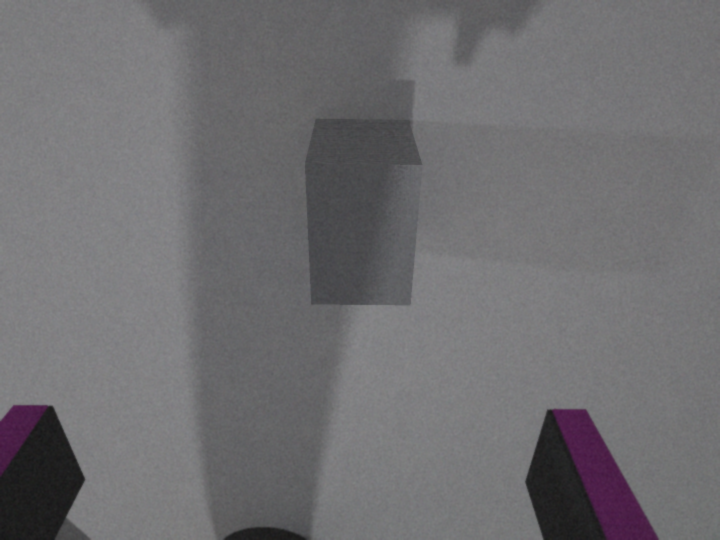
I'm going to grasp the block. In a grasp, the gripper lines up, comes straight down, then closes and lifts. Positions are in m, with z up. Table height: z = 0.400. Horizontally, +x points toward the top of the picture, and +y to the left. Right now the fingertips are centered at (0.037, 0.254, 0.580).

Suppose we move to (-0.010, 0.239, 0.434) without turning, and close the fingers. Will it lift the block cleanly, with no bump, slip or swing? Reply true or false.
true

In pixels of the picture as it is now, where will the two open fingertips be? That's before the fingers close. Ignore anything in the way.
(268, 265) and (461, 267)

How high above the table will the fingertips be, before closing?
0.034 m
